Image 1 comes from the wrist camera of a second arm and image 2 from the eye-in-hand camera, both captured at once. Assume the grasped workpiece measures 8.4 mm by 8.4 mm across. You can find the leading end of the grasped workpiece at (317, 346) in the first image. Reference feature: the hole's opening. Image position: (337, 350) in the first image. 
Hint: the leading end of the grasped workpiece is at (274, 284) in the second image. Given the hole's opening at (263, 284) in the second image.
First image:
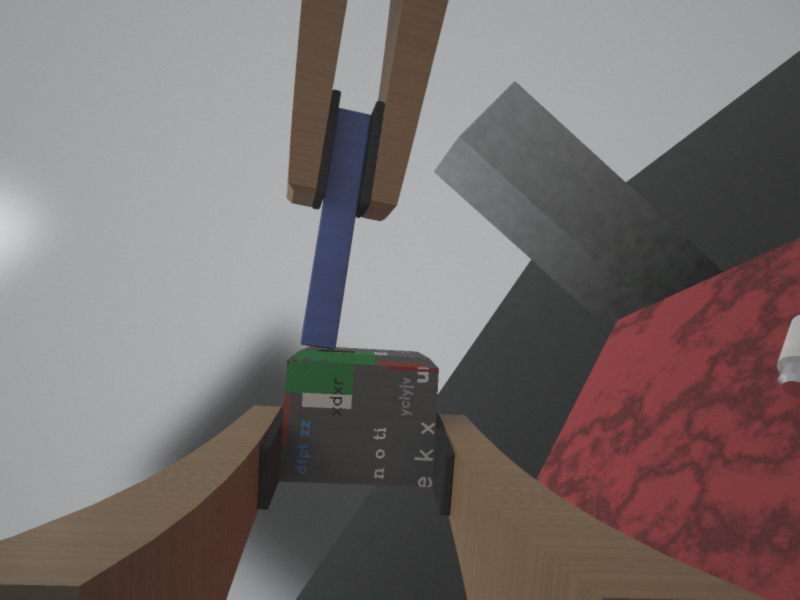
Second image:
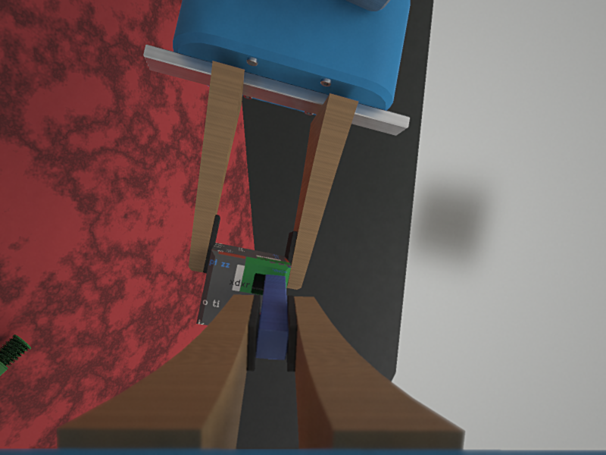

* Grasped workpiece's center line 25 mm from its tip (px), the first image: (333, 247)
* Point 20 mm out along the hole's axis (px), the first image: (342, 269)
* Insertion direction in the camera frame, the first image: [-0.06, 1.00, -0.04]
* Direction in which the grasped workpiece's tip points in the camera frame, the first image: [-0.14, 0.98, -0.13]
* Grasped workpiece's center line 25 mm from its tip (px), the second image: (273, 304)
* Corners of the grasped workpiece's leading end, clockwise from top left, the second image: (265, 274), (285, 276), (283, 295), (263, 293)
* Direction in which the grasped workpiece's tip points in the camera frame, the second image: [-0.06, -0.14, 0.99]
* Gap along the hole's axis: 1 mm
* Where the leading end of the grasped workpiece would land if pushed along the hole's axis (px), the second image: (274, 284)
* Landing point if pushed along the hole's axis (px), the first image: (317, 350)
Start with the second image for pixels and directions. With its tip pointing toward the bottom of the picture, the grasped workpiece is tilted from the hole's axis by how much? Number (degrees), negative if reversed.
-3
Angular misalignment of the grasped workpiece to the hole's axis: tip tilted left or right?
Right
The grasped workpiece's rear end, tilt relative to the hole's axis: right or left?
Left
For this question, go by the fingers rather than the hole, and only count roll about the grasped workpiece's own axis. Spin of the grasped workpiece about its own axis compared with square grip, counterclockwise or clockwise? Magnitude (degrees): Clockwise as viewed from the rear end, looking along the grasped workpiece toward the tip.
4° clockwise
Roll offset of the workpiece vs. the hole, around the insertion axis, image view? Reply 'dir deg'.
ccw 6
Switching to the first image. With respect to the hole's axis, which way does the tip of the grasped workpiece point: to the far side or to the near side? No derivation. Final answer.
Near side
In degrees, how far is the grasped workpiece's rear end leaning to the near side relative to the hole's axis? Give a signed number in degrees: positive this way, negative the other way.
-4
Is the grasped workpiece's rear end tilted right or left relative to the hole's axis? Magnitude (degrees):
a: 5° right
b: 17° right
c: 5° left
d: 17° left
a
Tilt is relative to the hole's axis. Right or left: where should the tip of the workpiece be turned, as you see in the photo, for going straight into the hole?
right
